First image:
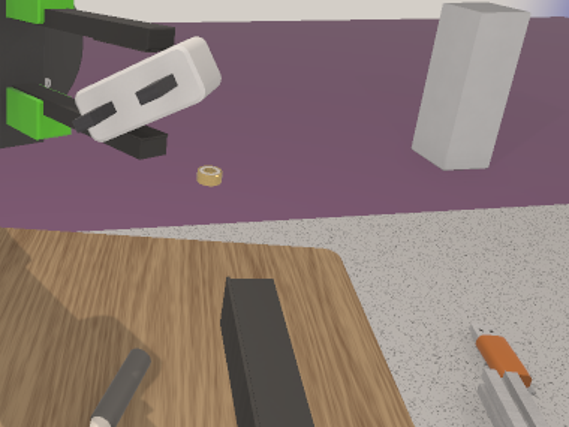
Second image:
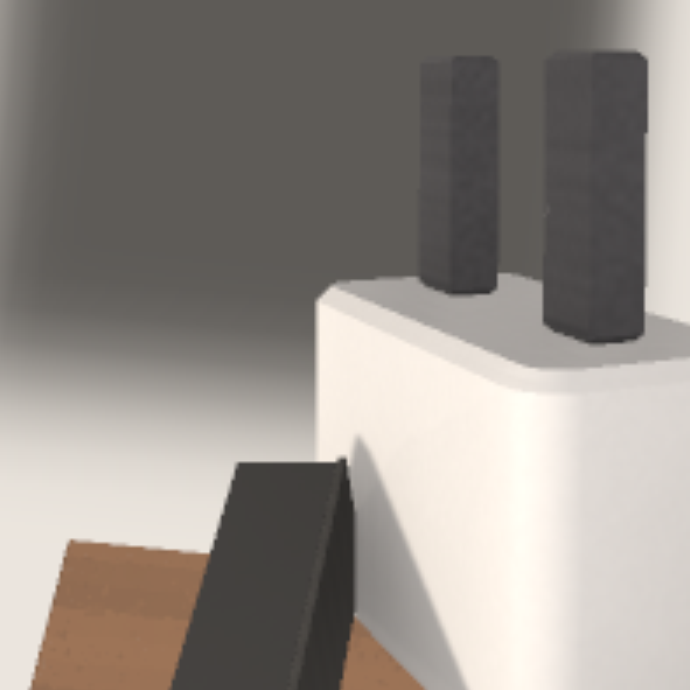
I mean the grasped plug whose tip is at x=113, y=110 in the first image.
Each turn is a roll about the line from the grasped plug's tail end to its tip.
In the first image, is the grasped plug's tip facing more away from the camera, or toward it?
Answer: toward
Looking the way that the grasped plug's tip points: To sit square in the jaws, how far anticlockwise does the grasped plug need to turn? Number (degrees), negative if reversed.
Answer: 30
